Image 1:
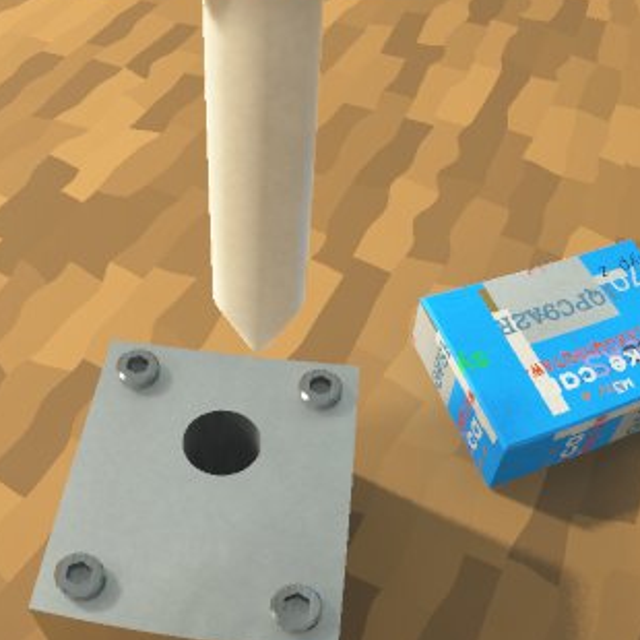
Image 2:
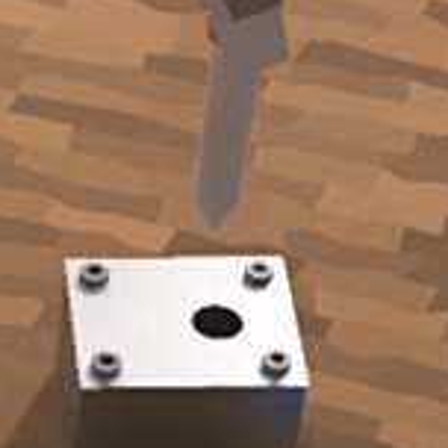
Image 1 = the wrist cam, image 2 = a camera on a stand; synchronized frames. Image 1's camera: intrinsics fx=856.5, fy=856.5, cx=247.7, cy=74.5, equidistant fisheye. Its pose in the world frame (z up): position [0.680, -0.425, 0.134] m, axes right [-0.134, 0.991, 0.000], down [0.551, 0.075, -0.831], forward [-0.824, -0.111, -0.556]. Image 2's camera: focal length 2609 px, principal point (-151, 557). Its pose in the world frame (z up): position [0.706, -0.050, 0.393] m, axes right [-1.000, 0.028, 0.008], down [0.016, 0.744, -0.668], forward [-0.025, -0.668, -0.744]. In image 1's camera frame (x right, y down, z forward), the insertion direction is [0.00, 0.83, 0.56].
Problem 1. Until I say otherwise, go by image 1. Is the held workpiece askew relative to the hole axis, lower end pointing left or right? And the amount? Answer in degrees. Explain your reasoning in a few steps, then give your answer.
Lower end at (258, 342)
30 mm back along its center line: (261, 119)
If it were straight, that would be at (261, 119)
The difference has a component of 0.0 px right
At about 11.84 px/mm, that's 0.0 / 11.84 = 0.0 mm
Its back end leans asin(0.0 / 30) = 0° that way
=> 0 degrees
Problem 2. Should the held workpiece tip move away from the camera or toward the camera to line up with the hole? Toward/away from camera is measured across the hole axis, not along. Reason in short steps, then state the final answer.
Image 1: lower end at (258, 342), hole at (221, 442)
Image 2: lower end at (212, 227), hole at (217, 322)
Let g be the gap along the axis, d the offset away from image 1's camera, and s the offset to the right in image 1
s ≈ 4.6 mm
In image 1 it looks 10.7 mm out along the axis: 0.53 g + 0.85 d - 0.03 s = 10.7
In image 2 it looks 17.9 mm out along the axis: 0.74 g + 0.25 d - 0.63 s = 17.9
Solving: g = 30.1 mm, d = -6.0 mm
=> away
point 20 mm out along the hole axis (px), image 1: (218, 356)
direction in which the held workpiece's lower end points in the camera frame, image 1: [0.00, 0.83, 0.56]
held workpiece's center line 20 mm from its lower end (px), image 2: (224, 146)
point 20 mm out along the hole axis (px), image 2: (228, 247)
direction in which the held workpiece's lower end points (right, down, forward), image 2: [-0.01, 0.67, 0.74]
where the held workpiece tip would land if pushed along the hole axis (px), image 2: (195, 341)
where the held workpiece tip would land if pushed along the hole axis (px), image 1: (256, 478)
